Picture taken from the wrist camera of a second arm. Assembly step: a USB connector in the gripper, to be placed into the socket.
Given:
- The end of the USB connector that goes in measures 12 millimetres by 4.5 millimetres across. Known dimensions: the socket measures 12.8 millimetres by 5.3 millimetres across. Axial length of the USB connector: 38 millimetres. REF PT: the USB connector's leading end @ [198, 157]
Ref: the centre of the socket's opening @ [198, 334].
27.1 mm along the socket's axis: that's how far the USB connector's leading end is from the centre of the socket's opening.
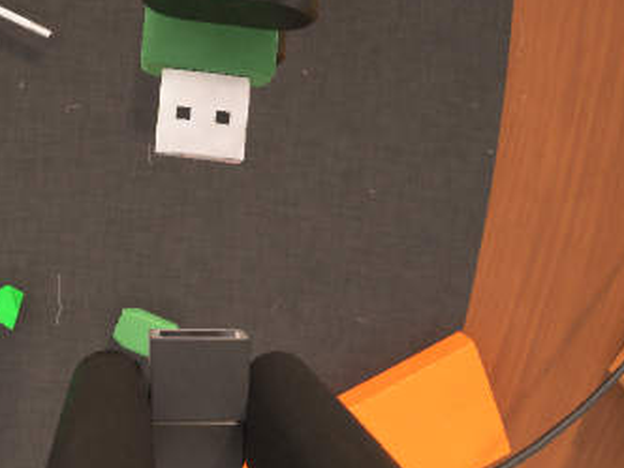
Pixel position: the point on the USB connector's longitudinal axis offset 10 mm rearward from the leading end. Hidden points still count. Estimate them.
[205, 87]
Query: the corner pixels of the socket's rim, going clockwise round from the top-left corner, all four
[157, 330], [236, 331], [241, 337], [159, 337]
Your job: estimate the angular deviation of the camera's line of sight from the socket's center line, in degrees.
78.4
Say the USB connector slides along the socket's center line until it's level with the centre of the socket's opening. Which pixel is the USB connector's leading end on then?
[195, 348]
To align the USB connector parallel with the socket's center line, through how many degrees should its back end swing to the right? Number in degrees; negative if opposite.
-5.2
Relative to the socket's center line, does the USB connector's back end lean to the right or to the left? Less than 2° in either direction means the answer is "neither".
right
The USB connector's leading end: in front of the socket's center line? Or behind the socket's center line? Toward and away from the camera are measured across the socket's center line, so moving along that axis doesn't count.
in front
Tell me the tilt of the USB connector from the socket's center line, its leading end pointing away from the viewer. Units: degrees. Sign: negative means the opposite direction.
-1.9
